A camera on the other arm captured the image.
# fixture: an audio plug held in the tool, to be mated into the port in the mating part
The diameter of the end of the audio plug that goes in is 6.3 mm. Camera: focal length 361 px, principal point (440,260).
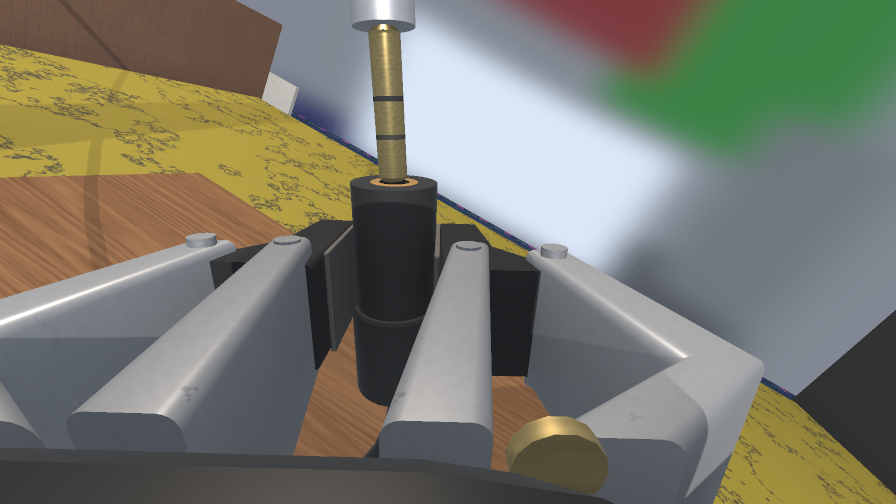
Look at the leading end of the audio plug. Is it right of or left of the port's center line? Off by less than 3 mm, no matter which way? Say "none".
none
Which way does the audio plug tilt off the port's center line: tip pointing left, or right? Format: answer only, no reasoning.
Right
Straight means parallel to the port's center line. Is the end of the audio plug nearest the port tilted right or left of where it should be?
right
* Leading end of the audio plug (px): (393,180)
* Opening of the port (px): (394,181)
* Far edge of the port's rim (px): (394,179)
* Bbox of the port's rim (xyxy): [378, 179, 409, 184]
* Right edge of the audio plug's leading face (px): (403,180)
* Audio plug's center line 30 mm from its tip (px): (383,27)
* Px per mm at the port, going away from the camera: 0.8
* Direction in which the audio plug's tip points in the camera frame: [0.01, 0.93, 0.38]
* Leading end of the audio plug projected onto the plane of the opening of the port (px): (393,181)
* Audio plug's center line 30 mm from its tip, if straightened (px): (390,26)
